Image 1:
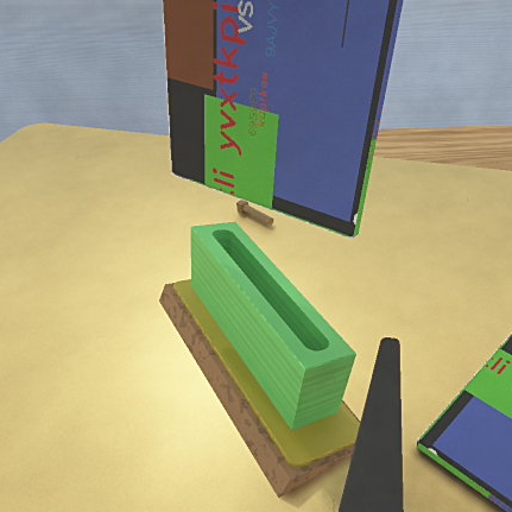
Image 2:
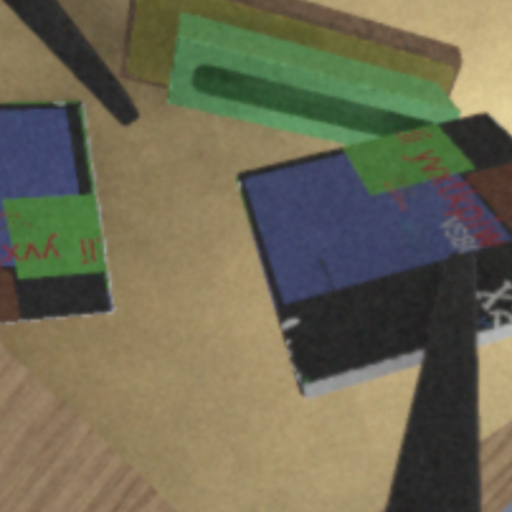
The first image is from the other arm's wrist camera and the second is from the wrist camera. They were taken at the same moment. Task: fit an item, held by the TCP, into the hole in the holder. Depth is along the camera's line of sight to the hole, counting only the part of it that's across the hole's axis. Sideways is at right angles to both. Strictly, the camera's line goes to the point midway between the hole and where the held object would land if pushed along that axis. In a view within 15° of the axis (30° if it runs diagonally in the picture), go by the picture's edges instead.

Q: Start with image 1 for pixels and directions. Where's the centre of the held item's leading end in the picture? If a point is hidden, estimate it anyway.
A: (258, 203)

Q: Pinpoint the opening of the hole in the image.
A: (264, 282)

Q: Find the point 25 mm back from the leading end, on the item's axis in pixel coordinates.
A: (262, 136)

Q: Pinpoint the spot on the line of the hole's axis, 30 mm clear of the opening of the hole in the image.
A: (272, 217)

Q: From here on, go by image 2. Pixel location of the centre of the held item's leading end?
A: (365, 147)

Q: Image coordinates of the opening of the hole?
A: (322, 108)

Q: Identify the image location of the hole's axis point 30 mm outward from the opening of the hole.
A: (335, 140)

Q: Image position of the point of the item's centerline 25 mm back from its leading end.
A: (389, 183)

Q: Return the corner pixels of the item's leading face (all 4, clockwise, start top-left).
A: (239, 172), (483, 113), (483, 123), (242, 183)

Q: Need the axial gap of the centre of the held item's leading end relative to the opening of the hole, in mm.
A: 30.6

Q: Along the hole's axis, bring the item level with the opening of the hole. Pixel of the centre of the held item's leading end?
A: (349, 114)

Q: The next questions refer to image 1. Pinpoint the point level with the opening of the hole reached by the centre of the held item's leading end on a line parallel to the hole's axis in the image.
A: (252, 269)

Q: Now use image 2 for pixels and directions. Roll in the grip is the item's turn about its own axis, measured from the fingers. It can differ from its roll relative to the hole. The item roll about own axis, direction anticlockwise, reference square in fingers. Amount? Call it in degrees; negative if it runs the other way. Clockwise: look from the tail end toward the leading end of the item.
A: 7.3

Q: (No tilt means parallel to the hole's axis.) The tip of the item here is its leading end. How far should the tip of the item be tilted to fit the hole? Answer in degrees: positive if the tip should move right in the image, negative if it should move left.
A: +4.0°

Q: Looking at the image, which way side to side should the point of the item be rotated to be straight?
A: Right

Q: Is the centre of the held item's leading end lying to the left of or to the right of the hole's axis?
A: Right

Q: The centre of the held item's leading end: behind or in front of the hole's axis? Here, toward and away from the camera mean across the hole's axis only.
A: Behind

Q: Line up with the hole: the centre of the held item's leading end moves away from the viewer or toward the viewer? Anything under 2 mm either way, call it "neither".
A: Toward

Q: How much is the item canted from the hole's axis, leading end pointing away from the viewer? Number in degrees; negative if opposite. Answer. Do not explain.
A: -4.5

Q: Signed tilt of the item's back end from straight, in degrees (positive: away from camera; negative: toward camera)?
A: +4.5°

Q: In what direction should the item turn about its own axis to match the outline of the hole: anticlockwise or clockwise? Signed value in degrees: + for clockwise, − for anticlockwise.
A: 25.7

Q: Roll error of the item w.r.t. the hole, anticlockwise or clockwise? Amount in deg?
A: 25.7° anticlockwise

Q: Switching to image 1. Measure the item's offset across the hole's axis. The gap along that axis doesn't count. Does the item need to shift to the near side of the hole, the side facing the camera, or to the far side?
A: near
